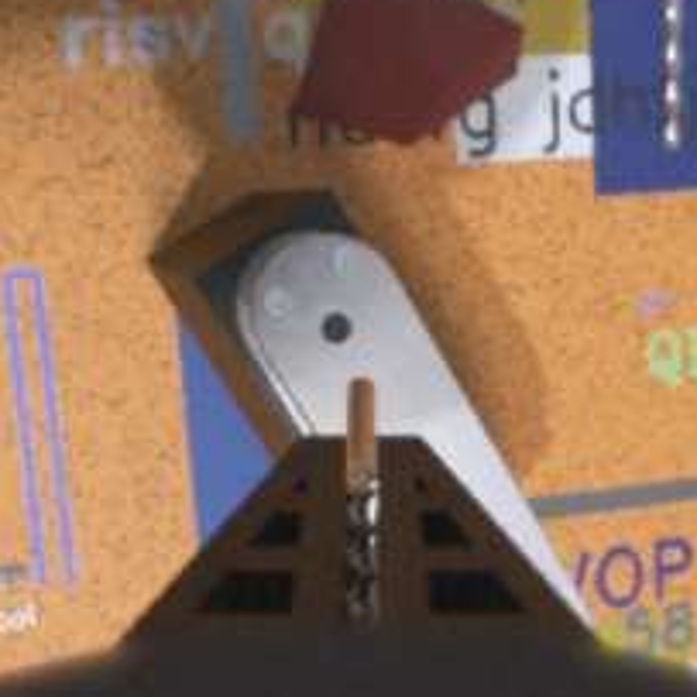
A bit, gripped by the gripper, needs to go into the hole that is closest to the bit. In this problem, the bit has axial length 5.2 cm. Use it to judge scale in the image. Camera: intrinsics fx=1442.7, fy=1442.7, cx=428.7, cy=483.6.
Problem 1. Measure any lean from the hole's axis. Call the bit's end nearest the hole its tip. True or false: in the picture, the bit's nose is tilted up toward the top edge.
True

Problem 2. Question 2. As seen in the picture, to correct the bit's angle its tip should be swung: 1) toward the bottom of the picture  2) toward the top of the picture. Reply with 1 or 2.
1

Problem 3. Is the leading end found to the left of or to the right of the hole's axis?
Left

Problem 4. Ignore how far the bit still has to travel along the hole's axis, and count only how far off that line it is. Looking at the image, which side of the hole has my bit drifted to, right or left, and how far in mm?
Left, 7 mm

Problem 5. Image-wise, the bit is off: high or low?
Low

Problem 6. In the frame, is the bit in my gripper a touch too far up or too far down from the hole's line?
down

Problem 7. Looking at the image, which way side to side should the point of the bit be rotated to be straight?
Left

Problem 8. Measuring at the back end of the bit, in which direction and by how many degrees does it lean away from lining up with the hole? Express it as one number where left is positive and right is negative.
+14°

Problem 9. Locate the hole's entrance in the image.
[336, 328]

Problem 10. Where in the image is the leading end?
[361, 388]

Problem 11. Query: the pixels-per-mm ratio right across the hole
6.7

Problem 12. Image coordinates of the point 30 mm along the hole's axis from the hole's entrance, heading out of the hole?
[392, 348]

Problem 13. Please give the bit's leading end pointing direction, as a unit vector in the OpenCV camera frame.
[-0.04, -0.44, 0.90]

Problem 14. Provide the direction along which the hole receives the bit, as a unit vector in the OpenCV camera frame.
[-0.30, -0.19, 0.94]

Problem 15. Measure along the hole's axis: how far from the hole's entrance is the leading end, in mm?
Unclear when looking along the axis: probably 27 to 49 mm. A side view would help.
